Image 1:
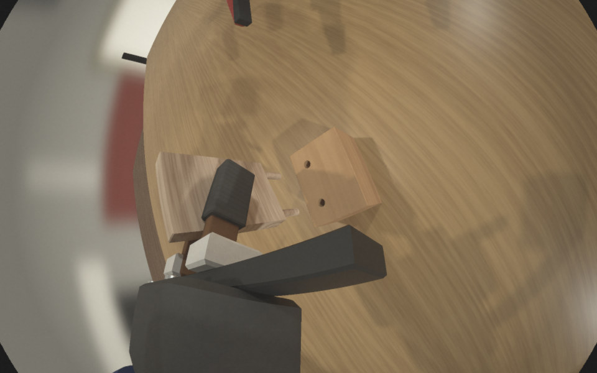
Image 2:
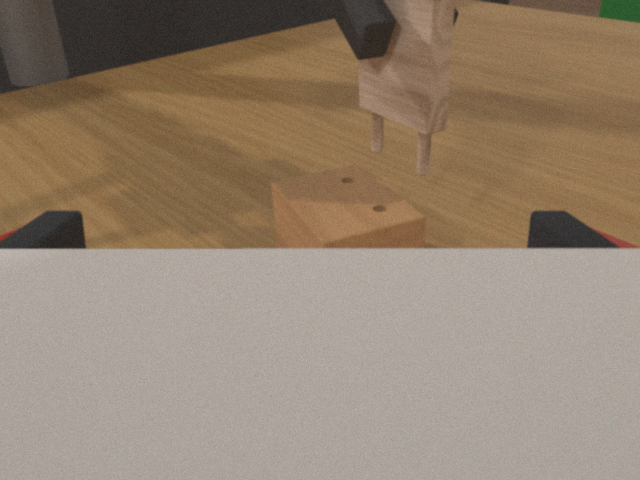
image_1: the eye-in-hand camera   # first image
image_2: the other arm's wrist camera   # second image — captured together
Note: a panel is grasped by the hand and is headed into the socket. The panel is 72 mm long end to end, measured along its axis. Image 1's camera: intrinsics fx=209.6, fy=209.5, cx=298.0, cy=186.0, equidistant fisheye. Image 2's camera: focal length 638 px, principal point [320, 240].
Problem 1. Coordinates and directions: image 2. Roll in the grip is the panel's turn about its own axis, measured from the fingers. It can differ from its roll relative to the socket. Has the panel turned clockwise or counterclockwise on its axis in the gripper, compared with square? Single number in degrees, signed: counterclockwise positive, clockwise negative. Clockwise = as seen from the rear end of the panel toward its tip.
10
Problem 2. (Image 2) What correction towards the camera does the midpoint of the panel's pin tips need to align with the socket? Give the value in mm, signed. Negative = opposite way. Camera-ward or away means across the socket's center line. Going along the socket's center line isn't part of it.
7.0
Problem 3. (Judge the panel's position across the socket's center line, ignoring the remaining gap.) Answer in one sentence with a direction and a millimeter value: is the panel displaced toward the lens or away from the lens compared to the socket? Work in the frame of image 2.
It is displaced 7.0 mm away from the lens.
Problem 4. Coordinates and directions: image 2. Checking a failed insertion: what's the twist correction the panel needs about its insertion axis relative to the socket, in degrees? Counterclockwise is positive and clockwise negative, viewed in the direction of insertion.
-10°
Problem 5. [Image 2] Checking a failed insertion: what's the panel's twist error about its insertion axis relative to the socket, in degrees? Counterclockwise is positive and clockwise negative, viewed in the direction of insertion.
10°
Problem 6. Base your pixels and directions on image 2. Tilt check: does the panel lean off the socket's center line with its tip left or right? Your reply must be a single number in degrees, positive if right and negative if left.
-1
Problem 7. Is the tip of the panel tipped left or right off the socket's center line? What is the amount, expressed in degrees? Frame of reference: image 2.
left, 1°
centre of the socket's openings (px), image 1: [314, 183]
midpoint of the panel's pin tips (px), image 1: [287, 193]
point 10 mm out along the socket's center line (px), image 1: [304, 182]
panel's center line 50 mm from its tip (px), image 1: [211, 194]
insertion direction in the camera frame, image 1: [0.60, 0.02, 0.80]
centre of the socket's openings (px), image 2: [363, 193]
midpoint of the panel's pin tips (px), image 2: [399, 162]
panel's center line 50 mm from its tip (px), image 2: [403, 10]
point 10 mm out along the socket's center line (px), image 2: [362, 166]
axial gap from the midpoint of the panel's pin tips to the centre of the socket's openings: 8.4 mm
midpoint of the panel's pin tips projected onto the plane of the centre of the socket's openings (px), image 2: [398, 184]
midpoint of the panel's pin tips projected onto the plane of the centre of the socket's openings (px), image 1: [296, 193]
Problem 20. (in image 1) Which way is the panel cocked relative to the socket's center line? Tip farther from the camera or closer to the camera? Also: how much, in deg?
closer, 1°
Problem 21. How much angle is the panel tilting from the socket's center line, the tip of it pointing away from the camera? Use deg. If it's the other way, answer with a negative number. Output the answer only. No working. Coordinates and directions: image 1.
-1
